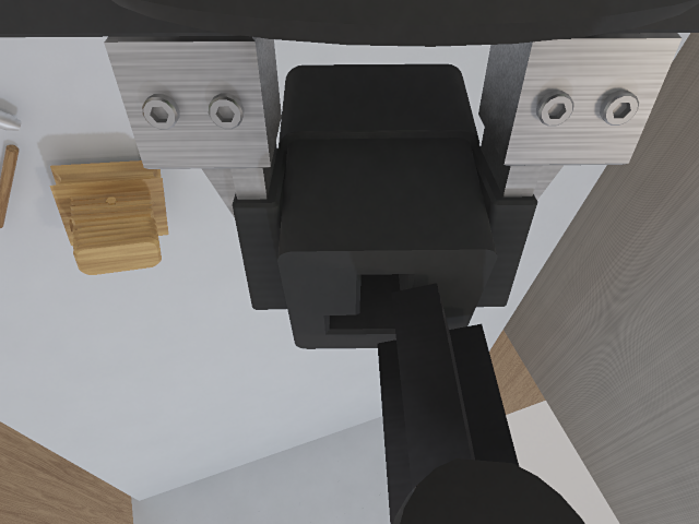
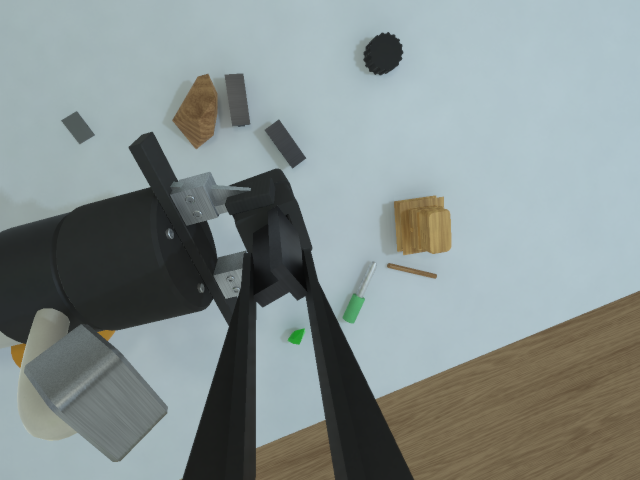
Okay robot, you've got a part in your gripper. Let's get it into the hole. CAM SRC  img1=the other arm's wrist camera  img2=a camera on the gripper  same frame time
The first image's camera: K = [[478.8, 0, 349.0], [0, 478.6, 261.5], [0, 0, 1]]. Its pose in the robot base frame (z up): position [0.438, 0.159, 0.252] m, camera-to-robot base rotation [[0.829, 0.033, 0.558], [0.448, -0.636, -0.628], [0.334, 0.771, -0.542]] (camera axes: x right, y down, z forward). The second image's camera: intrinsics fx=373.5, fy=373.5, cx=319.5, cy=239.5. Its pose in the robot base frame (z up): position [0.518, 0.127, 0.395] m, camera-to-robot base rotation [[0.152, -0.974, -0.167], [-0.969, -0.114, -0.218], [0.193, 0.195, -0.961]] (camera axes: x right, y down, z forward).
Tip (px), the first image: (424, 321)
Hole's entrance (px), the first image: (382, 307)
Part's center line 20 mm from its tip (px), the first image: (444, 446)
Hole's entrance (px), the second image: (275, 237)
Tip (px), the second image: (272, 228)
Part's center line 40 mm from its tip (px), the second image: (275, 281)
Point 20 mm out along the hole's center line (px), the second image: (284, 258)
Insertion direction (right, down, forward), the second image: [-0.28, -0.48, 0.83]
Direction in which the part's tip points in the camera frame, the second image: [-0.14, -0.52, 0.84]
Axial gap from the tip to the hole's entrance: 2.8 mm
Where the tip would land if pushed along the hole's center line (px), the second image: (271, 226)
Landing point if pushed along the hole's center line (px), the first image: (422, 306)
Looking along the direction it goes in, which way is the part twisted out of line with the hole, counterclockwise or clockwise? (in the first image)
It's twisted 17° counterclockwise out of line.
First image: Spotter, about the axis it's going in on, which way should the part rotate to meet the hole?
Clockwise
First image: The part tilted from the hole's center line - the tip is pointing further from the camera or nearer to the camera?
Further
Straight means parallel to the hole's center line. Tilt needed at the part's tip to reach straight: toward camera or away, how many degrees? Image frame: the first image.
Toward, 9°
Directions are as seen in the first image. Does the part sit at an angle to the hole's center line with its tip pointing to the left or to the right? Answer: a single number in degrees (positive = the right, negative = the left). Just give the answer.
-1
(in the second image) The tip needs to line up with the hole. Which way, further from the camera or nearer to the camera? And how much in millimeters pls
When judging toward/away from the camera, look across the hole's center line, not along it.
Further, 6.6 mm
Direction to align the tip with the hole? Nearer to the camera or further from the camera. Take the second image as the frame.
Further
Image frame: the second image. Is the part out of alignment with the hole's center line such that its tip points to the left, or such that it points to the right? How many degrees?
Right, 9°
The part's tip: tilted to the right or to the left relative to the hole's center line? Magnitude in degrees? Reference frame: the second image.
Right, 9°
